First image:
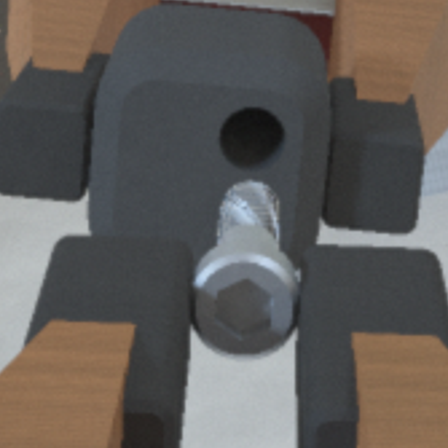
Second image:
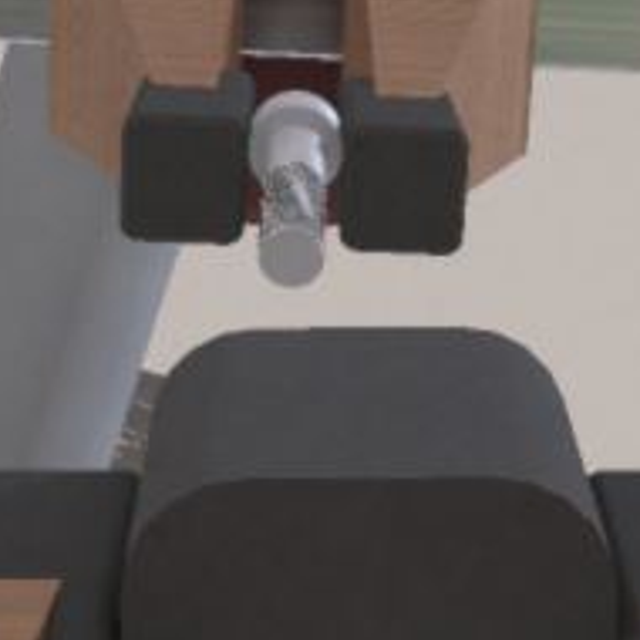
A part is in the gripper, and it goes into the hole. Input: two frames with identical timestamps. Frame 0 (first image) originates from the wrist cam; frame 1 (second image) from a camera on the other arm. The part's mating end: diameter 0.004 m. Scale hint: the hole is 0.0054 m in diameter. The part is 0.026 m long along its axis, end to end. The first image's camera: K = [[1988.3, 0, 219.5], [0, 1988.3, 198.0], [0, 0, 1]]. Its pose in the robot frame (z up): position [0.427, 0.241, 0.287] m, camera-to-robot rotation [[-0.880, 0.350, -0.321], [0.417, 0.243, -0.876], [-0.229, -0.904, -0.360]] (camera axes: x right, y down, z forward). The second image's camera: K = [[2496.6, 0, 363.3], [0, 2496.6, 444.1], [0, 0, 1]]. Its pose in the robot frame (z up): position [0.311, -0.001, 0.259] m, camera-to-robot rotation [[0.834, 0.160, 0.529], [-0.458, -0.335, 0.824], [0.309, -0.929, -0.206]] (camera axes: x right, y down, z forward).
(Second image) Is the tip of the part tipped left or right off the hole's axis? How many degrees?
left, 0.2 deg
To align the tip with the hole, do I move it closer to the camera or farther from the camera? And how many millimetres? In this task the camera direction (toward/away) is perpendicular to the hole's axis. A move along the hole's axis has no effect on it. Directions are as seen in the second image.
farther, 1.8 mm
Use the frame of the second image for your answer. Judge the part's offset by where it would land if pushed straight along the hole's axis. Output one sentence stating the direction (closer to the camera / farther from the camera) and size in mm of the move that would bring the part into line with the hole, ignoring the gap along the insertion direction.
Move it 1.8 mm farther from the camera.
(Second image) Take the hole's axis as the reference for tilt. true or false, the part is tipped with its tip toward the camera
false
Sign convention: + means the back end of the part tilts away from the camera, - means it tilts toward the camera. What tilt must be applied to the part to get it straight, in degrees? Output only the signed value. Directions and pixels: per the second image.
+3.4
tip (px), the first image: (250, 208)
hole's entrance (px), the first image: (252, 139)
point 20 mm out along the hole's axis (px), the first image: (249, 206)
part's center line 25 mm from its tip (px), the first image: (244, 305)
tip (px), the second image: (291, 257)
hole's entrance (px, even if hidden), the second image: (287, 443)
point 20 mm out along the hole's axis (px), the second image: (290, 323)
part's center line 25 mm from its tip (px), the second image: (295, 137)
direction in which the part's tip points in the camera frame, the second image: [0.01, 0.39, -0.92]
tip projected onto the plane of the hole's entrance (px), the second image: (287, 407)
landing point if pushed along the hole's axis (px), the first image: (254, 117)
